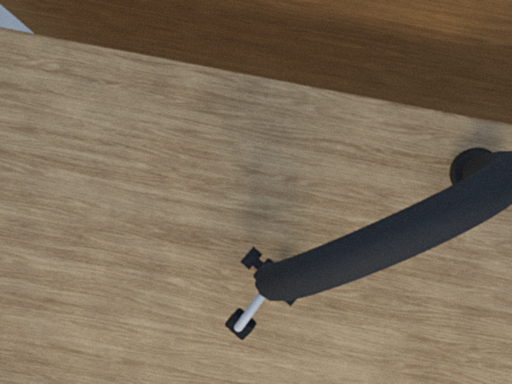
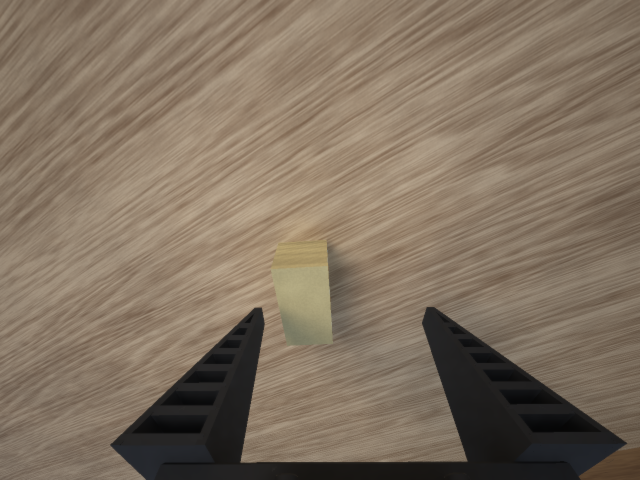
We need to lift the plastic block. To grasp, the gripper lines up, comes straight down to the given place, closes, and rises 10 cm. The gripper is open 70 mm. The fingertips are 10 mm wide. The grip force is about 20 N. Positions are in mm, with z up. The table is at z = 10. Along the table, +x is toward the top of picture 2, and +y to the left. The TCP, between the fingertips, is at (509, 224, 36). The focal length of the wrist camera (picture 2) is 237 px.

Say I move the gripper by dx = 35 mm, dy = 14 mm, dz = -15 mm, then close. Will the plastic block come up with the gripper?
No.

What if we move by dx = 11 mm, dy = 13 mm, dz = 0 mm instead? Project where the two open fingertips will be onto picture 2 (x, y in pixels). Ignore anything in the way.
(228, 297) and (398, 296)

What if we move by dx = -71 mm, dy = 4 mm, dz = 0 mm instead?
(270, 401) and (390, 400)

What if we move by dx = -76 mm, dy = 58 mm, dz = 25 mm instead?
(156, 461) and (294, 460)

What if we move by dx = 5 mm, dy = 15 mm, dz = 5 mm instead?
(223, 316) and (395, 316)
